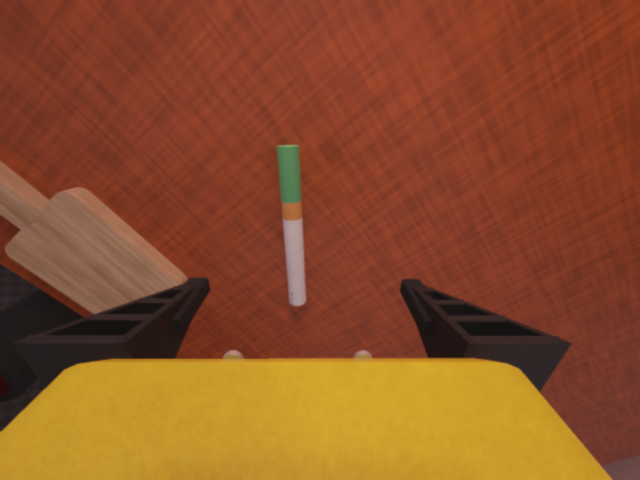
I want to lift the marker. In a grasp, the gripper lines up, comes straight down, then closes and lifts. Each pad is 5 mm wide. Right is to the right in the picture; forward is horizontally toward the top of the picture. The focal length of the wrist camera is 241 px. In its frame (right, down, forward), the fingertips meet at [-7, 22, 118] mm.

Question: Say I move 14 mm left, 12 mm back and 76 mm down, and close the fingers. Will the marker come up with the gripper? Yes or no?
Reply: No

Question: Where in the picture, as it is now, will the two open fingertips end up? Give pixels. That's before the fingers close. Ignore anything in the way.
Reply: [232, 239] and [350, 241]
